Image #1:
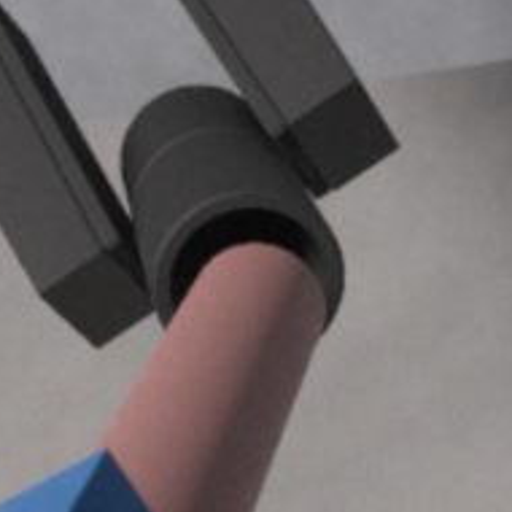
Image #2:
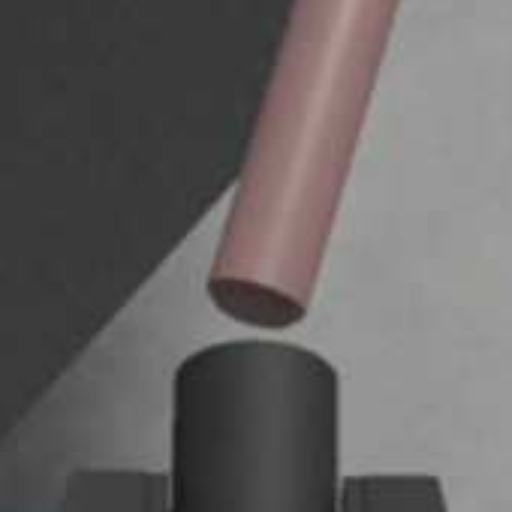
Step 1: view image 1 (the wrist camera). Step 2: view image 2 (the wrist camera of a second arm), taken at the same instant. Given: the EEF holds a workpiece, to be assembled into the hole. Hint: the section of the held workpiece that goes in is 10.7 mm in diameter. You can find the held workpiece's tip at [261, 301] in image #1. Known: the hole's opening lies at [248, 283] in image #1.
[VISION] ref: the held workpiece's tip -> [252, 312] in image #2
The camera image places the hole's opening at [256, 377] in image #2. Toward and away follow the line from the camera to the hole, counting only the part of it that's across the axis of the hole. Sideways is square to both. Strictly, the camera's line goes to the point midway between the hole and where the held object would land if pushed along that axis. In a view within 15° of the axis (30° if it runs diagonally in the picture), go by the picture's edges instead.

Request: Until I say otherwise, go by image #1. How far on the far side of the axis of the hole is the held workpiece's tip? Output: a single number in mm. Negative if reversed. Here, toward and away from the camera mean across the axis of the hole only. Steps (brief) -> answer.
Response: Image #1: leading end at [261, 301], hole at [248, 283]
Image #2: leading end at [252, 312], hole at [256, 377]
Let g be the gap along the axis, d the offset away from image #1's camera, and s the offset to the right in image #1
s ≈ 0.4 mm
In image #1 it looks 1.7 mm out along the axis: 0.36 g + 0.93 d = 1.7
In image #2 it looks 6.6 mm out along the axis: 0.88 g - 0.46 d - 0.09 s = 6.6
Solving: g = 7.1 mm, d = -0.9 mm
Answer: -0.9
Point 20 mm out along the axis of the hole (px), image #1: [286, 373]
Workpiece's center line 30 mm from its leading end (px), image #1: [183, 461]
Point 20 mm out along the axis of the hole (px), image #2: [259, 207]
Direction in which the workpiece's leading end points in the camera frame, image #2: [-0.27, 0.94, -0.22]
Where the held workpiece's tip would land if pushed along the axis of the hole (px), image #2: [251, 374]
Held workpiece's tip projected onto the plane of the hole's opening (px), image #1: [249, 273]
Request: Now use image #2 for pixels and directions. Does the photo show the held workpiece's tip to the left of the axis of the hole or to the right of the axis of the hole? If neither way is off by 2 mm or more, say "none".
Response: none
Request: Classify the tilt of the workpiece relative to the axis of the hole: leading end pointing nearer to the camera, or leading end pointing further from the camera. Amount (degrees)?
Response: Further, 10°
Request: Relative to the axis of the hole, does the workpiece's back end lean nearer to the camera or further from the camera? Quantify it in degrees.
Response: Nearer, 10°
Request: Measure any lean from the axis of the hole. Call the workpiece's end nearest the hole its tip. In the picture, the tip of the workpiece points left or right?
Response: left
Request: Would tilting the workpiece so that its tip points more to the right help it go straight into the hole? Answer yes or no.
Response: yes
